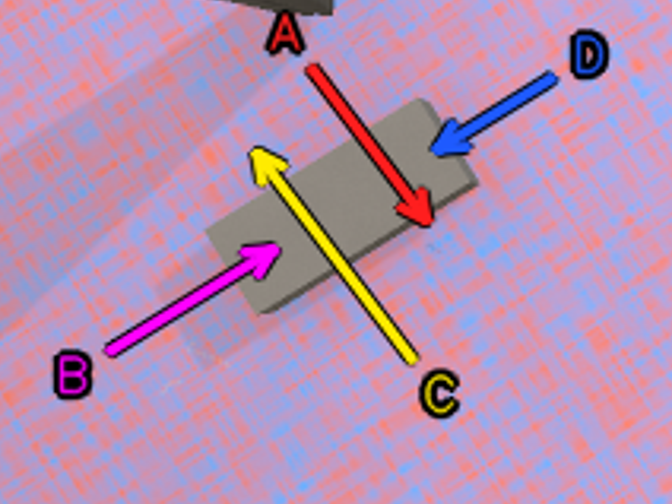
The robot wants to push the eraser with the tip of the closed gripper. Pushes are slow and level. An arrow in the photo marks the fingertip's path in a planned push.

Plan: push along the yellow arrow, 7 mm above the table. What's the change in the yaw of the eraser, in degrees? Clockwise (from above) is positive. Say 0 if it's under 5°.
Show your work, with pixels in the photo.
The push goes from [412, 359] to [257, 153].
In the photo, it goes mostly up.
The center of mass is at [344, 206].
The push's line passes left of the center of mass.
Pushing up, left of the center of mass, turns it clockwise.
Answer: 55
